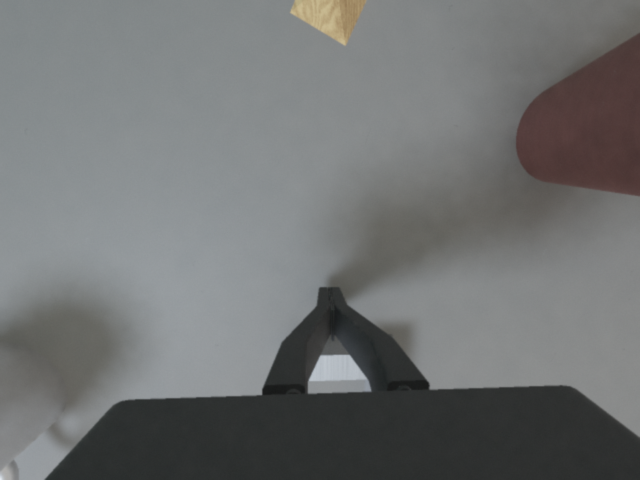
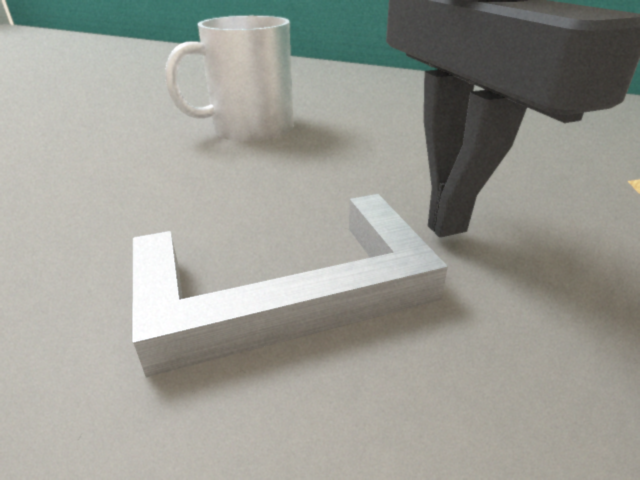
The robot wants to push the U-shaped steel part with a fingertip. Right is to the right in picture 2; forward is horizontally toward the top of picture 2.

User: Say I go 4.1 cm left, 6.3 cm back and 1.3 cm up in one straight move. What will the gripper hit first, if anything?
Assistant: The U-shaped steel part
